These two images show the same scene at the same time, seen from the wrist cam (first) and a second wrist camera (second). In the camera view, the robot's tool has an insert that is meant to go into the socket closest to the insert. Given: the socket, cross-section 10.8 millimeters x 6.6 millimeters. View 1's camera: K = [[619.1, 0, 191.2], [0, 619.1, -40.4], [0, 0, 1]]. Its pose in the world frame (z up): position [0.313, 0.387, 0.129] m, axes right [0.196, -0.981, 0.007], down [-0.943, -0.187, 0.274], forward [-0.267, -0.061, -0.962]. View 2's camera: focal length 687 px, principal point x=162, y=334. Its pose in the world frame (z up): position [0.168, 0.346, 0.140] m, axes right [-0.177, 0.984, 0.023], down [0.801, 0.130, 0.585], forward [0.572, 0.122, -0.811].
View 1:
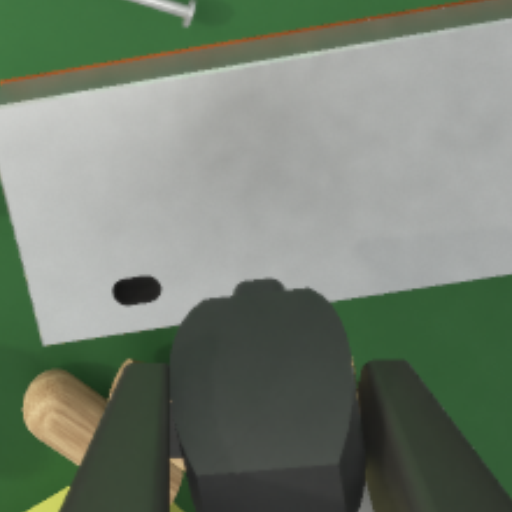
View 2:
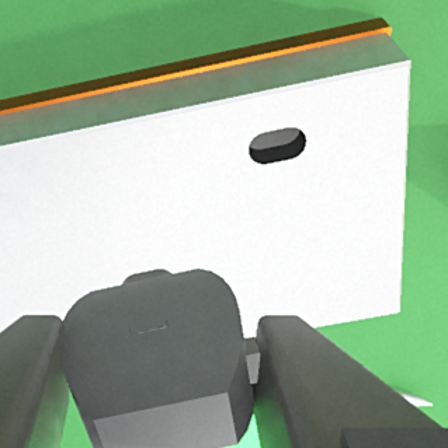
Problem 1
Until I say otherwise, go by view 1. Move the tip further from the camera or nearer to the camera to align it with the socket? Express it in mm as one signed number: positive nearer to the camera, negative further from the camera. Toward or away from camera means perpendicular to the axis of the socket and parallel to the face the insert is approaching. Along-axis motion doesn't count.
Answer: -15.4
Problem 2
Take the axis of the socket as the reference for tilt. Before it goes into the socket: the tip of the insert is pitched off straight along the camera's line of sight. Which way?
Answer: Toward the lens
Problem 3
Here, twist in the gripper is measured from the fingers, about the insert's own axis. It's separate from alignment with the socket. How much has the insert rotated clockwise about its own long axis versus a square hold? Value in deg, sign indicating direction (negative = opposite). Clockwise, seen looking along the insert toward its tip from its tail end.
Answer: -11
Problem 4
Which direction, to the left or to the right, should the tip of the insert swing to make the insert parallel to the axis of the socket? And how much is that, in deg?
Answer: left, 3°
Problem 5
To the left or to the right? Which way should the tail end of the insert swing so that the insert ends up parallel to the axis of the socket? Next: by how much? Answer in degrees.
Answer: right, 3°
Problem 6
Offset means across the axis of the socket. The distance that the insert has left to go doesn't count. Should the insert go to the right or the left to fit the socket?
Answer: It should go to the left.
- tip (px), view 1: x=259, y=291
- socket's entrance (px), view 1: x=136, y=290
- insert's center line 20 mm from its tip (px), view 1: x=265, y=390
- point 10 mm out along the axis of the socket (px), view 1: x=131, y=325
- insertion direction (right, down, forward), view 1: [0.01, -0.17, 0.99]
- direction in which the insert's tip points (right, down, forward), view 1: [0.06, -0.22, 0.97]
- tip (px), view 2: x=148, y=282
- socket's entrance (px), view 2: x=277, y=146
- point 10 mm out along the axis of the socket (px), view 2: x=287, y=173
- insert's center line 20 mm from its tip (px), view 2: x=157, y=357
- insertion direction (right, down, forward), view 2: [-0.04, -0.67, 0.74]
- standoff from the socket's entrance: 19.3 mm
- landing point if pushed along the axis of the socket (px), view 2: x=145, y=222
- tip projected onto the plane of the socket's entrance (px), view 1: x=250, y=227
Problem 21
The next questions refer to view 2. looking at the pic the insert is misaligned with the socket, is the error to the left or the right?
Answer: to the left
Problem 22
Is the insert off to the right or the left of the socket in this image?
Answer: The left
